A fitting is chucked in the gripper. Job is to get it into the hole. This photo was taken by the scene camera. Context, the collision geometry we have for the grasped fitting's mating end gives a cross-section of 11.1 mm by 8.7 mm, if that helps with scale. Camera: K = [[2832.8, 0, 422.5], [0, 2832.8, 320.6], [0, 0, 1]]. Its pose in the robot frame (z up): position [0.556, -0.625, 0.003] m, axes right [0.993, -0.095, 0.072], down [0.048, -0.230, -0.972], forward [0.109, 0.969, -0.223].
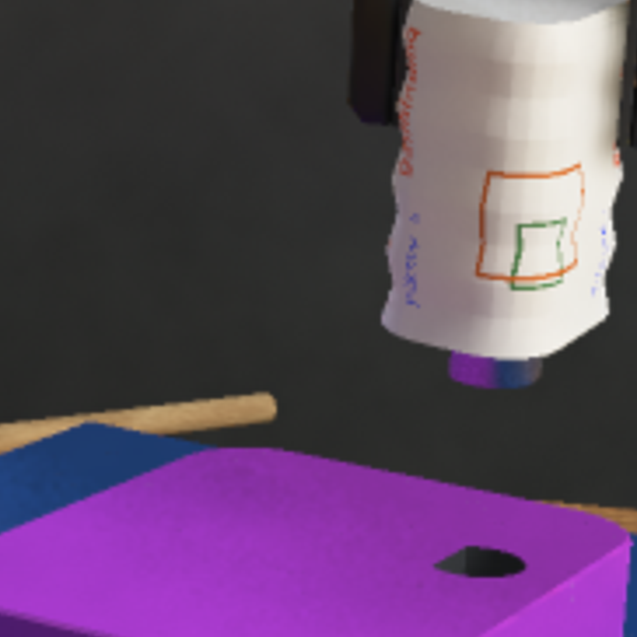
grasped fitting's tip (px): (491,372)
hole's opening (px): (476,561)
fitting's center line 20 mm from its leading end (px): (506,202)
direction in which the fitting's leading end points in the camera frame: [-0.07, 0.94, 0.33]
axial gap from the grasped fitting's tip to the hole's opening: 22 mm
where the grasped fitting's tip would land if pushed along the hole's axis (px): (476,561)
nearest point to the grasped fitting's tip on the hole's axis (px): (491,372)
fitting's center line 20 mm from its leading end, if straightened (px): (505,197)
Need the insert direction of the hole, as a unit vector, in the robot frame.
[0.00, 0.00, -1.00]
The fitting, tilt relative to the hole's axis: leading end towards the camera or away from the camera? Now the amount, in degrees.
6° away
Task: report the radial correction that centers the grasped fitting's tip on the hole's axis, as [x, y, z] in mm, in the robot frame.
[-0.1, -0.1, 0.0]
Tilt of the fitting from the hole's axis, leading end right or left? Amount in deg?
0°
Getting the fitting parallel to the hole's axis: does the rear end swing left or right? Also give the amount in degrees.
0°
